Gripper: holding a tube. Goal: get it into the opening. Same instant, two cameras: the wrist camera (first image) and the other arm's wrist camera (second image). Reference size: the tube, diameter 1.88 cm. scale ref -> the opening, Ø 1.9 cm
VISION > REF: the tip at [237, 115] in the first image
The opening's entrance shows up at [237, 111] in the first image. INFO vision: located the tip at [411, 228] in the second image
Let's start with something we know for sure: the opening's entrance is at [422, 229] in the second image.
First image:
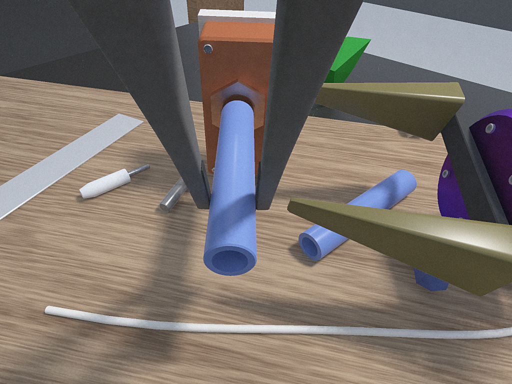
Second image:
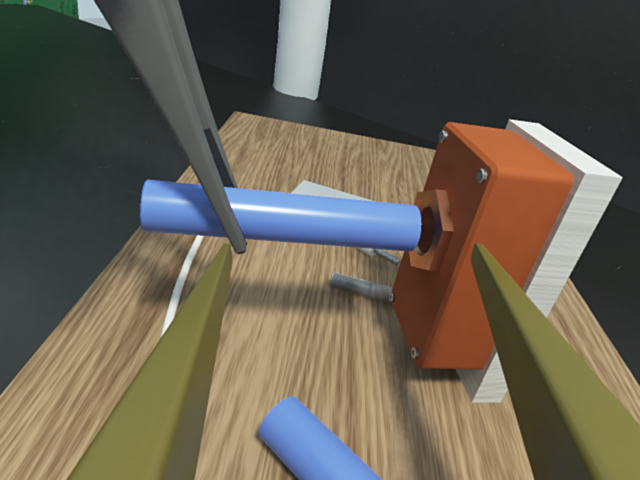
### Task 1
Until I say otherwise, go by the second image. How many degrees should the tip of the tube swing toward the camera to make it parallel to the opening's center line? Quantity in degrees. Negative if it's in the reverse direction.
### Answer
0
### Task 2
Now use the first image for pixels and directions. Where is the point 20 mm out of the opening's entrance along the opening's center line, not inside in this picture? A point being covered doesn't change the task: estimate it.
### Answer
[236, 129]
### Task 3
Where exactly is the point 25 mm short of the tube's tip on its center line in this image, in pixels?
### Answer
[236, 139]
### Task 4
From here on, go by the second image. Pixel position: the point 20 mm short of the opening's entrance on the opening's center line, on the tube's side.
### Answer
[375, 225]
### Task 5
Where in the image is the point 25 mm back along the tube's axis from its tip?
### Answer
[352, 223]
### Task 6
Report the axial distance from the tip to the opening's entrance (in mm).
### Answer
4.8
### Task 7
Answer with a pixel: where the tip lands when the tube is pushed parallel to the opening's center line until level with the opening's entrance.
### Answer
[422, 229]
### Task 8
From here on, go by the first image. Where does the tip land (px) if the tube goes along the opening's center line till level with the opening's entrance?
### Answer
[237, 111]
